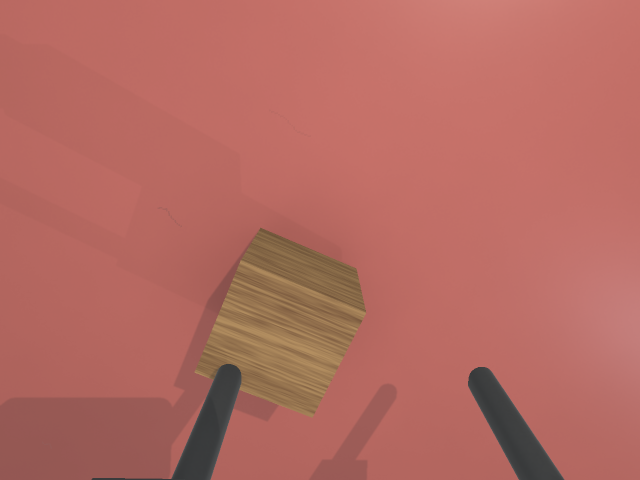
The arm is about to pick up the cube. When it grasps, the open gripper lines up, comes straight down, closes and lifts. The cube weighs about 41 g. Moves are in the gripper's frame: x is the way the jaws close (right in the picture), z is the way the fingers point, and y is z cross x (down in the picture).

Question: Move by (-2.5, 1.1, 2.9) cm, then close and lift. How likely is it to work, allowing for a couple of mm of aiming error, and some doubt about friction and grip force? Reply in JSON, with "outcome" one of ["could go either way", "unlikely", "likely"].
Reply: {"outcome": "unlikely"}

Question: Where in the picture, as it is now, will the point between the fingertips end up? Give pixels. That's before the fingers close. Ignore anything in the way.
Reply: (282, 357)

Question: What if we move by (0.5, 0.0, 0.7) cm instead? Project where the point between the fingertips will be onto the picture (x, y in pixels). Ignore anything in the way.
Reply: (368, 365)

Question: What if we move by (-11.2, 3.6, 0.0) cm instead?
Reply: (11, 469)

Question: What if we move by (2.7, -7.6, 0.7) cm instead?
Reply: (456, 121)

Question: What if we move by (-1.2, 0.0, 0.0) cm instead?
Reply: (315, 376)
